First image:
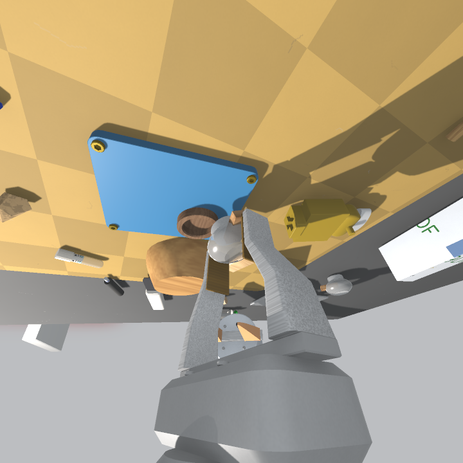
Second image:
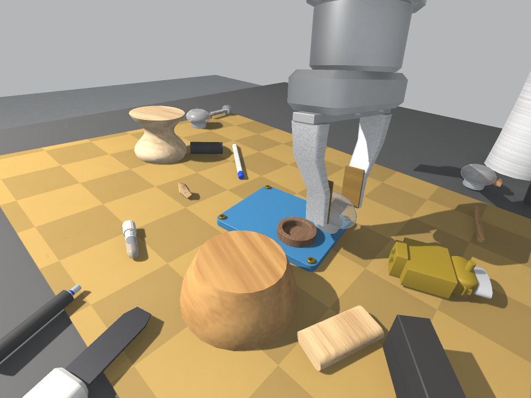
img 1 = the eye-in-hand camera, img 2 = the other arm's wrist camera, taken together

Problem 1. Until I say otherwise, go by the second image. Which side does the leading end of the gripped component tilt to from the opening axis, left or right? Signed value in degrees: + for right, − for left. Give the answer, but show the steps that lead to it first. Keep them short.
Leading end at [324, 224]
20 mm back along its center line: [335, 207]
If it were straight, that would be at [328, 205]
The difference has a component of 7.5 px right
At about 1.2 px/mm, that's 7.5 / 1.2 = 6.2 mm
Its rear end leans asin(6.2 / 20) = 18° that way, so its leading end points left
Answer: -18
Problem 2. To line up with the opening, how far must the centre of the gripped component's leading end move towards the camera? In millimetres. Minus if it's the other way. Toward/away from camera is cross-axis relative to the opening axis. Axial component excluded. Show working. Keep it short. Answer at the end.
The second image: leading end at [324, 224], opening at [297, 227]
The first image: leading end at [224, 226], opening at [198, 228]
Let g be the gap along the axis, d the offset away from the second image's camera, and s the offset to the right in the second image
s ≈ 22.6 mm
In the second image it looks 7.3 mm out along the axis: 0.81 g + 0.58 d - 0.03 s = 7.3
In the first image it looks -1.5 mm out along the axis: 0.81 g - 0.58 d - 0.08 s = -1.5
Solving: g = 5.1 mm, d = 6.6 mm
Answer: 6.6
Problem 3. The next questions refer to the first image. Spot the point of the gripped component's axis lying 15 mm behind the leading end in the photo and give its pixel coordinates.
[232, 240]
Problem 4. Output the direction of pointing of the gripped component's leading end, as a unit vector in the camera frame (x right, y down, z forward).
[-0.40, -0.72, 0.57]
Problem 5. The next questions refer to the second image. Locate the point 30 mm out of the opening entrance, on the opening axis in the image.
[302, 199]
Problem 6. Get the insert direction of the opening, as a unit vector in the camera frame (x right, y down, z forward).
[-0.09, 0.85, 0.51]
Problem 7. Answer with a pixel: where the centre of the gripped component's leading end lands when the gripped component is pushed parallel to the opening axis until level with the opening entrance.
[323, 229]
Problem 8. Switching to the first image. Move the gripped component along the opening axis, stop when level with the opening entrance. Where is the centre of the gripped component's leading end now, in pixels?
[224, 221]
